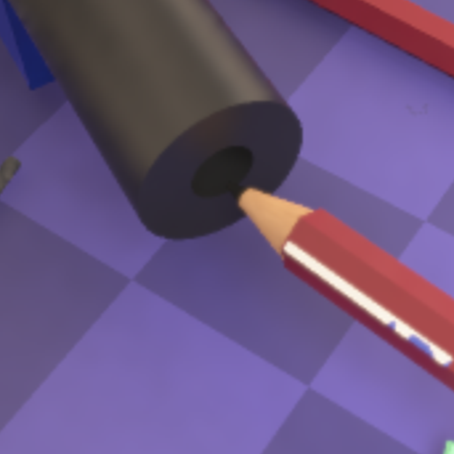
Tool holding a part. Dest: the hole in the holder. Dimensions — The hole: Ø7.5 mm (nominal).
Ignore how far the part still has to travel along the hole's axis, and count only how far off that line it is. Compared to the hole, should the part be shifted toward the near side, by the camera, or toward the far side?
Toward the near side, 1.0 mm.

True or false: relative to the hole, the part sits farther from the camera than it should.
True

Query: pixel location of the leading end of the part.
(228, 185)

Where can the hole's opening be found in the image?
(222, 172)

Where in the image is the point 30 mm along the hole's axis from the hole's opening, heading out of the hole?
(372, 392)

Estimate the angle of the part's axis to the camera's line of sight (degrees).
59 degrees

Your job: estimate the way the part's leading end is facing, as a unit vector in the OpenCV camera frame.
[-0.75, -0.40, 0.53]

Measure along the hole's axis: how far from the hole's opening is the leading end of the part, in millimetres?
1.2 mm

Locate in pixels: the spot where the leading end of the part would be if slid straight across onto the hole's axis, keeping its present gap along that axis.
(227, 179)

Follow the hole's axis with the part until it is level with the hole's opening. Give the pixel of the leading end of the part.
(223, 177)
